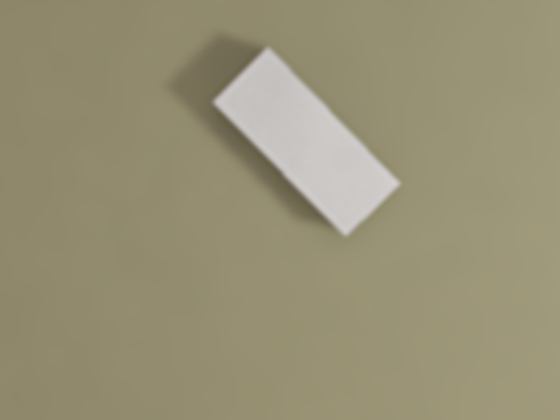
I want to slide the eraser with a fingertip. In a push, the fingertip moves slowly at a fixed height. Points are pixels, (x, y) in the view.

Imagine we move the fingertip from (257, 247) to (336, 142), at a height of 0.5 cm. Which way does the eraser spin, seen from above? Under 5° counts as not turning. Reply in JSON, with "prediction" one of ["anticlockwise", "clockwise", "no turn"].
{"prediction": "anticlockwise"}
